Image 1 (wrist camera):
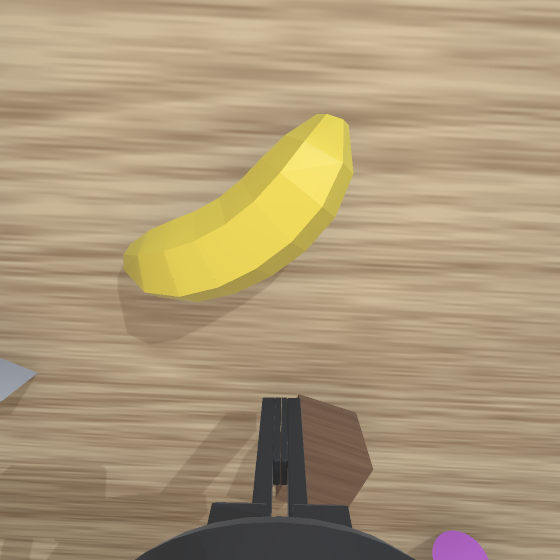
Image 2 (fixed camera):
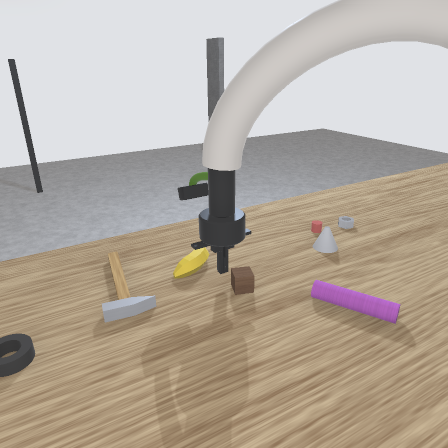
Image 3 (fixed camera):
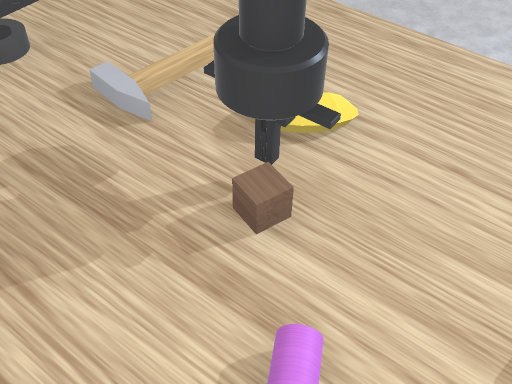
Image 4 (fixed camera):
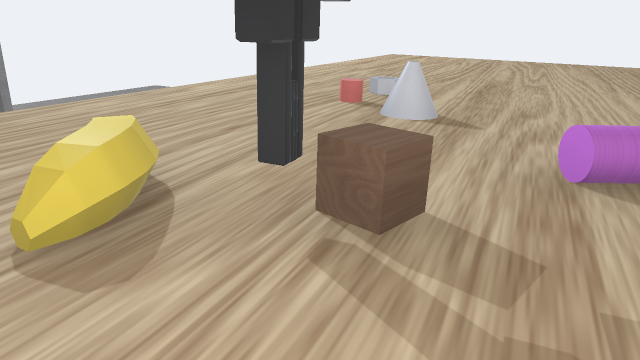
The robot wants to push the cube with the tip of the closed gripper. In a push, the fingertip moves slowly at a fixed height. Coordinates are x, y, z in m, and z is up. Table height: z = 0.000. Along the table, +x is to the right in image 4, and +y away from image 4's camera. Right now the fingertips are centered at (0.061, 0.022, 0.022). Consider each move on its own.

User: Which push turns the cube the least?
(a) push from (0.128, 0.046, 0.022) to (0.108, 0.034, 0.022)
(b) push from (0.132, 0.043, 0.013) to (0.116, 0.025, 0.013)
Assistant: (a)

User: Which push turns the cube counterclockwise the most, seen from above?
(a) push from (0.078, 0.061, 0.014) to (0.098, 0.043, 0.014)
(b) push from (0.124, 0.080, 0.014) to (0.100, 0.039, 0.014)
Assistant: (b)

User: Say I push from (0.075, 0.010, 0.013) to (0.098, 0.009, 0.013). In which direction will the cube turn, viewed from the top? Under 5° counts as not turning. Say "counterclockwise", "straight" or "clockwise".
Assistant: counterclockwise
